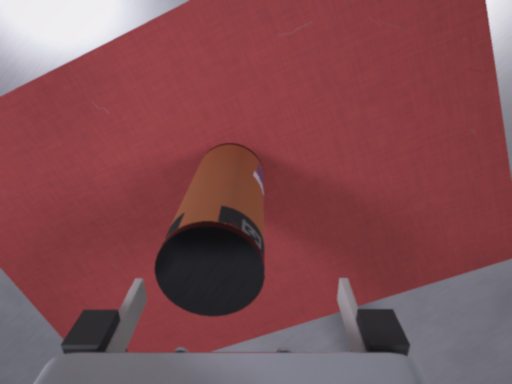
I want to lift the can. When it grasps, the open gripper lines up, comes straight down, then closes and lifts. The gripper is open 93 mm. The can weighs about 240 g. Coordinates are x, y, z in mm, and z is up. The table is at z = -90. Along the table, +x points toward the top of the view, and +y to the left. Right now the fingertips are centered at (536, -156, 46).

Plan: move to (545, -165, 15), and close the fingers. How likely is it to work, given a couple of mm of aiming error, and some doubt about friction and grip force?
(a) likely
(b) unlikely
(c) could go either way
b

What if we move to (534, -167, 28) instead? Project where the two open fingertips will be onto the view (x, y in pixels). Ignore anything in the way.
(175, 268) and (350, 268)

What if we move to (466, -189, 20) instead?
(224, 349) and (371, 349)

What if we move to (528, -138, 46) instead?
(111, 300) and (298, 299)

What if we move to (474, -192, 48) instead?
(224, 381) and (394, 381)

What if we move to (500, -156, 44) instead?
(155, 339) and (330, 339)

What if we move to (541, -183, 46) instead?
(200, 279) and (395, 279)

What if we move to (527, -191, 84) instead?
(207, 371) and (445, 371)
